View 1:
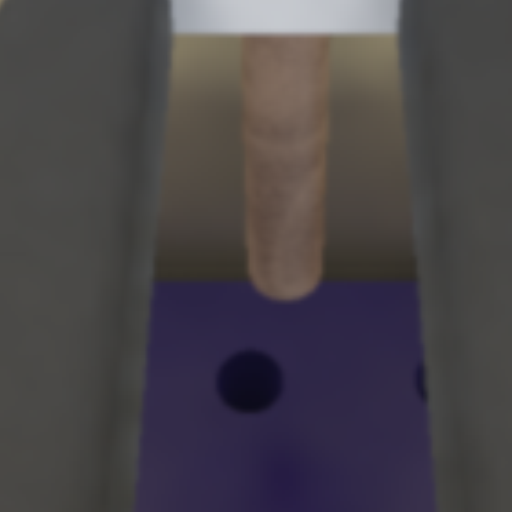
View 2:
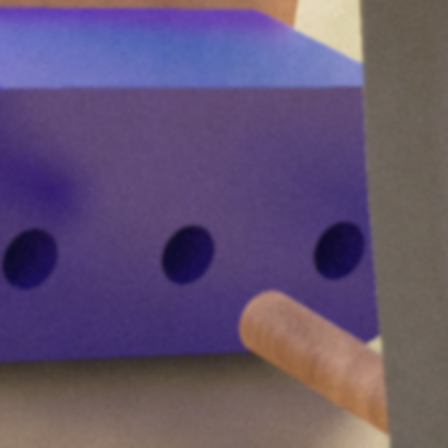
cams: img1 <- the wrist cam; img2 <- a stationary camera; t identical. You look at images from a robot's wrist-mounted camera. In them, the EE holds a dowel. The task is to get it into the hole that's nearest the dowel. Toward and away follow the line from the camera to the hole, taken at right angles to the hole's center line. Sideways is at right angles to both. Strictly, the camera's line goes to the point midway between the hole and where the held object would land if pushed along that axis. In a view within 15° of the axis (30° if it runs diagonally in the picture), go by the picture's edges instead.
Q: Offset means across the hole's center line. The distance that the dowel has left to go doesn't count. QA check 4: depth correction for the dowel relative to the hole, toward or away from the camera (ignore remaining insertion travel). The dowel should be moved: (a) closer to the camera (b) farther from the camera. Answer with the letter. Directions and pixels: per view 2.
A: b

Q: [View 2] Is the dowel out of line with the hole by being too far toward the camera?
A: Yes

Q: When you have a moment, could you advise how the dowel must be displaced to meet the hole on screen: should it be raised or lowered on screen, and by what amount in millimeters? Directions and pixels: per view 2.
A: Raised, 1.5 mm

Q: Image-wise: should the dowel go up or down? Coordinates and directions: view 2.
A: Up

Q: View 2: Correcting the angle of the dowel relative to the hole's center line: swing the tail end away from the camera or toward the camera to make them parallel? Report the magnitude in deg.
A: 0°
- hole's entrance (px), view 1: [249, 381]
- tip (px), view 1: [285, 267]
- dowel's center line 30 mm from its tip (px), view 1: [285, 21]
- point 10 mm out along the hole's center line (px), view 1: [247, 325]
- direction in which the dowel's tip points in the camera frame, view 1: [0.00, 0.72, 0.69]
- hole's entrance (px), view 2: [188, 254]
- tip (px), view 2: [266, 321]
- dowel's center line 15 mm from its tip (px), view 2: [355, 377]
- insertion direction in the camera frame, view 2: [-0.47, -0.26, 0.85]
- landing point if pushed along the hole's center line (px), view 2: [160, 255]
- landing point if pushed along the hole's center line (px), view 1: [285, 380]
